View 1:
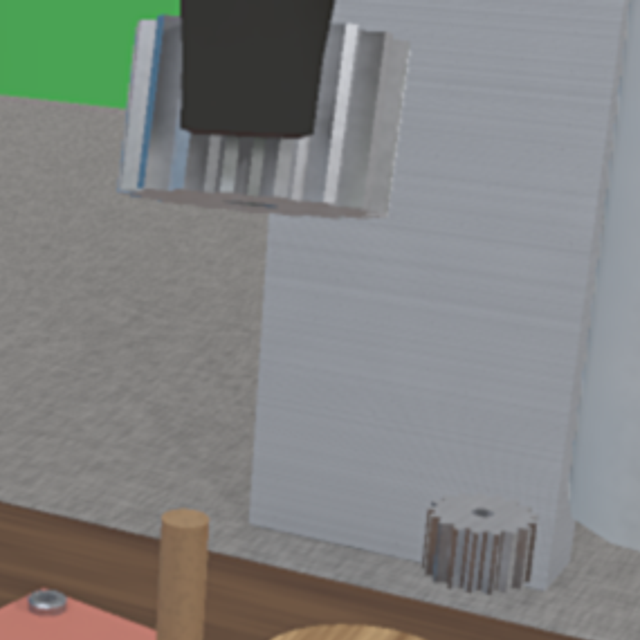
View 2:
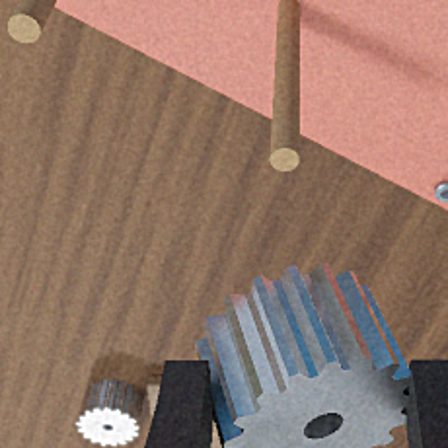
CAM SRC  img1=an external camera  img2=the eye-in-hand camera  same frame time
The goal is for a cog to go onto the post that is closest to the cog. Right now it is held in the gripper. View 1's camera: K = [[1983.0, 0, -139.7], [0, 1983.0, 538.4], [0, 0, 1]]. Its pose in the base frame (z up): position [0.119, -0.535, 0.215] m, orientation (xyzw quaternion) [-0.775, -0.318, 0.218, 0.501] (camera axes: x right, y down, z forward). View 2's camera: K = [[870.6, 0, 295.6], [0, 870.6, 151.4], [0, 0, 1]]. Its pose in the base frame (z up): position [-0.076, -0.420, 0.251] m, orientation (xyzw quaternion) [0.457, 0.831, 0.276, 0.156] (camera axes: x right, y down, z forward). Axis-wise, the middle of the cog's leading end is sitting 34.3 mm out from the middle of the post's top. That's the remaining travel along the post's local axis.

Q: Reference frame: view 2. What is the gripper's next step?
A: Swing the cog's back end 18.3° left and 2.6° towards the camera, pivoting on its leading end. Shift the cog 1.0 mm left and 4.8 mm towards the camera. Then guide it straight on.
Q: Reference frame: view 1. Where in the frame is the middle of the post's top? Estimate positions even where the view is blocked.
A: (185, 518)
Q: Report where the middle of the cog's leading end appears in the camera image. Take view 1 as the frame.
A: (250, 204)
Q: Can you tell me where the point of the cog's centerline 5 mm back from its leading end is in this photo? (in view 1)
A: (257, 153)
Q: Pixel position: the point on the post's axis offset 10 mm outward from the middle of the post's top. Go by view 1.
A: (189, 431)
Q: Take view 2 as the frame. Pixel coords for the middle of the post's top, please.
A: (284, 160)
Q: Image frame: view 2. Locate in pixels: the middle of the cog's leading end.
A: (286, 330)
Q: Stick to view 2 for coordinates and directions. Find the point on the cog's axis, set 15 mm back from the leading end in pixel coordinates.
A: (319, 416)
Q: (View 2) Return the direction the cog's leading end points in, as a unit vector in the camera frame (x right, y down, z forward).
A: [-0.30, -0.61, 0.73]
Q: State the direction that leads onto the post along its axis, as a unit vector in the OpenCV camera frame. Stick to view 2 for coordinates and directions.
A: [0.01, -0.60, 0.80]
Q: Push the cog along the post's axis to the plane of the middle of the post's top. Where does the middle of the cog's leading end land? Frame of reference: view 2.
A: (289, 181)
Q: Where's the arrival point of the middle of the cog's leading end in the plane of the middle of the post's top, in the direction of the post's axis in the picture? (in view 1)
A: (231, 518)
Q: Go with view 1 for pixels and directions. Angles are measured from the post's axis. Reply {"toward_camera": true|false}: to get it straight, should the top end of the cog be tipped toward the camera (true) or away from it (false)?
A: {"toward_camera": true}
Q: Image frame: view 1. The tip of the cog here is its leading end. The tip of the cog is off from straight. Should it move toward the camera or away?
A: away
